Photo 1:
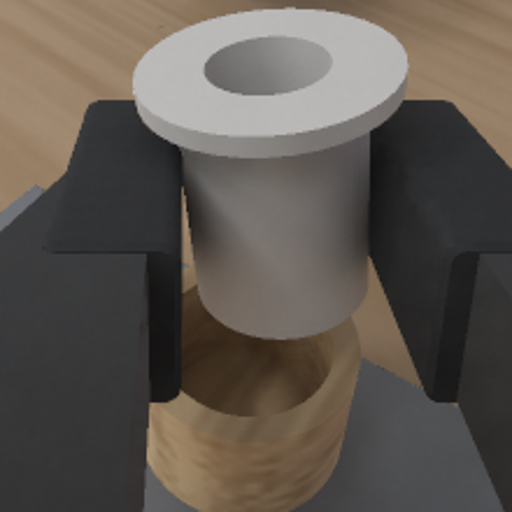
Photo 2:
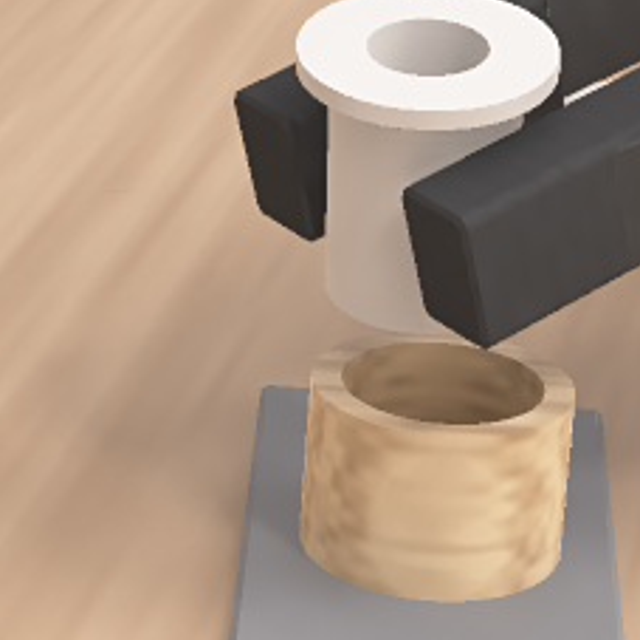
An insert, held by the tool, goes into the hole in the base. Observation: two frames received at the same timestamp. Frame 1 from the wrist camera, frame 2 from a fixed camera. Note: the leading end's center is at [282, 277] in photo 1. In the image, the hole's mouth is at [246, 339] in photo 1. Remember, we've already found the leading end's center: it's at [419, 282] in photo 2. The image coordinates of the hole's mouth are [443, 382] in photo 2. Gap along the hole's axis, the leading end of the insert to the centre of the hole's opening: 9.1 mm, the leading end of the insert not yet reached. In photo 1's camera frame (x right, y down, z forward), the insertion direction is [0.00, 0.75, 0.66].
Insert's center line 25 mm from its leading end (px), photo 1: [267, 67]
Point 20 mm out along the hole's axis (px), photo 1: [256, 212]
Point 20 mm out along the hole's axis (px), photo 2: [459, 185]
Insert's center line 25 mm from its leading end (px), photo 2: [427, 49]
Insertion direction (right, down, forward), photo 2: [-0.07, 0.95, 0.29]
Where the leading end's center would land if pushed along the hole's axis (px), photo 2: [412, 371]
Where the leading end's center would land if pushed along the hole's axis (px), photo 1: [276, 330]
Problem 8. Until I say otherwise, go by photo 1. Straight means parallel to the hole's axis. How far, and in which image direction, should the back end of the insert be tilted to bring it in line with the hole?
8° to the right
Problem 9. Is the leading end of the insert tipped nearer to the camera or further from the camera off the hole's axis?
Nearer
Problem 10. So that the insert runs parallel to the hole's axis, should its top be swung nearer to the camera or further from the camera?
Nearer
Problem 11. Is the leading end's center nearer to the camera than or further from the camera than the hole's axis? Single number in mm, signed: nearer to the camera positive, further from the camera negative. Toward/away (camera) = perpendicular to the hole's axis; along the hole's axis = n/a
-2
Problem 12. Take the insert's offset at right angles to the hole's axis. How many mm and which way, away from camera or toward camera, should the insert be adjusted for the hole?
2 mm toward the camera.
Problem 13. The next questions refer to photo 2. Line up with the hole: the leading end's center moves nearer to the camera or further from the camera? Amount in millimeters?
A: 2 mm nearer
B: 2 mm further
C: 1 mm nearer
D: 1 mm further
A
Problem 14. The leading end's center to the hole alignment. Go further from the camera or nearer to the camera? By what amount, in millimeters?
Nearer, 2 mm
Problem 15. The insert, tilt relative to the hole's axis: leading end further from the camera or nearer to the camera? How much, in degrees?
Further, 10°
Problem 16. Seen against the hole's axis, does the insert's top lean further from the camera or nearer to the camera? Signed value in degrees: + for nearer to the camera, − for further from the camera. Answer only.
10
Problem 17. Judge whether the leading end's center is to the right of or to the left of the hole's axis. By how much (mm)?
Left, 3 mm
